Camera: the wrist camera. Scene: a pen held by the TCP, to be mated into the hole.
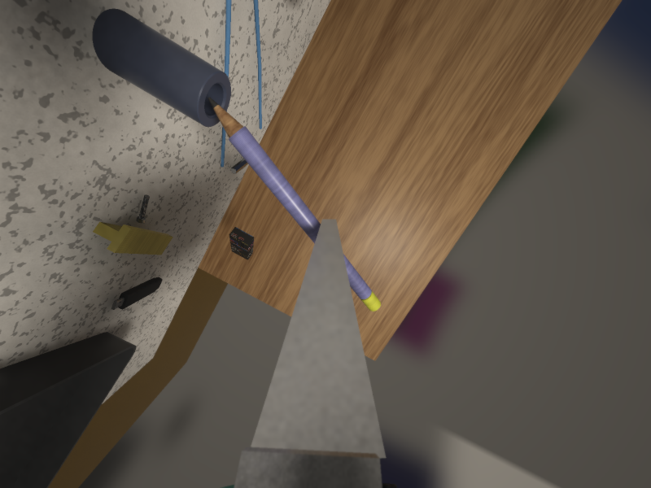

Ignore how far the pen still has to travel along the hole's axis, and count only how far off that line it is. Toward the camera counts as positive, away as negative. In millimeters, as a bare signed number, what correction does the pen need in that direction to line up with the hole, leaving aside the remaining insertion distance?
-6.2

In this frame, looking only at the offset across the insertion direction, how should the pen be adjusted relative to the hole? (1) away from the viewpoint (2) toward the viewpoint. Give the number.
1

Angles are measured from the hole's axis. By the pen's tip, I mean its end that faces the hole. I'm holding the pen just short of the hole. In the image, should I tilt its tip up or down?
Down

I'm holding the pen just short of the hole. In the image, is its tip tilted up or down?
Up

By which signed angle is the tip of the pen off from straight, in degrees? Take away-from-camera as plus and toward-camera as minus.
-18.3°

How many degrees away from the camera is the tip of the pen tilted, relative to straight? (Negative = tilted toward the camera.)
-18.3°
